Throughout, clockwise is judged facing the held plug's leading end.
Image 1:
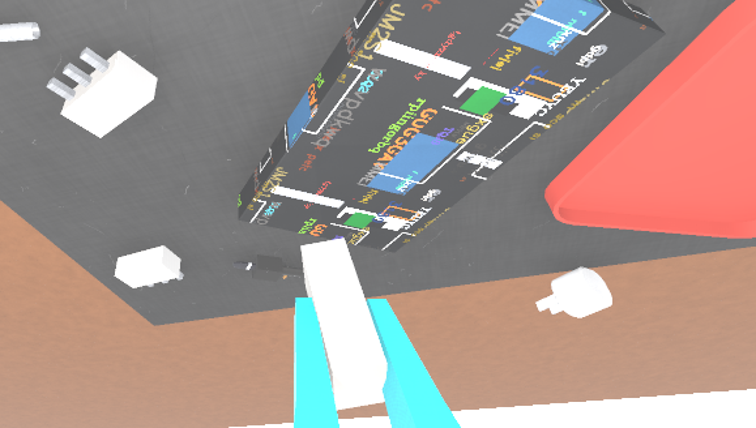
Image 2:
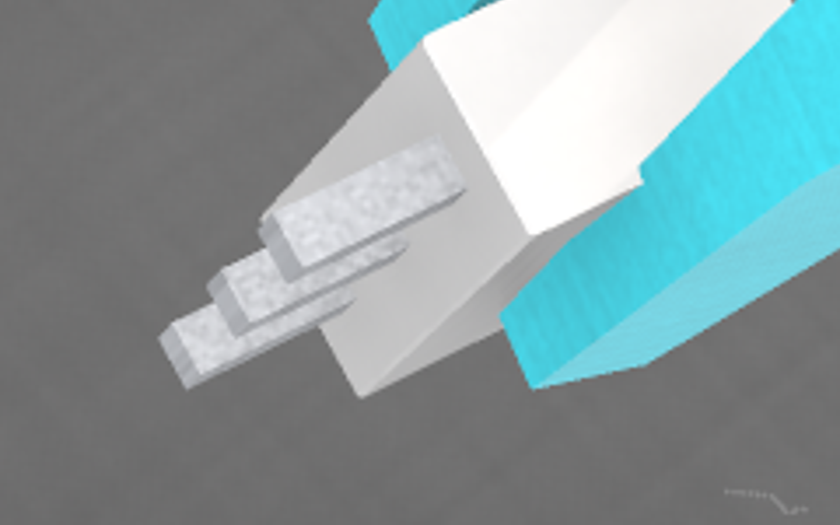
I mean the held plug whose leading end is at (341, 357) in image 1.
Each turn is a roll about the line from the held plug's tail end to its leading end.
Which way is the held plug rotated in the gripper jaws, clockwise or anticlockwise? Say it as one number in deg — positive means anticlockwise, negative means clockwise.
-7
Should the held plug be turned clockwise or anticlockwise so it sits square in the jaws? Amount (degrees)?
7° anticlockwise
